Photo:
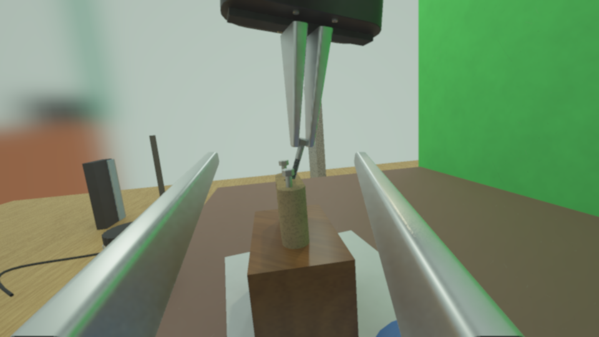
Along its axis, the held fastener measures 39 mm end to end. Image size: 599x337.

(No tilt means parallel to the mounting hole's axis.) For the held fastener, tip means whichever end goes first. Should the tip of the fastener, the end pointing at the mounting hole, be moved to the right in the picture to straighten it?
Yes
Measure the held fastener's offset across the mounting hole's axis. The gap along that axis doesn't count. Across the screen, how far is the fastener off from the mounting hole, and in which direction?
5.5 mm to the right
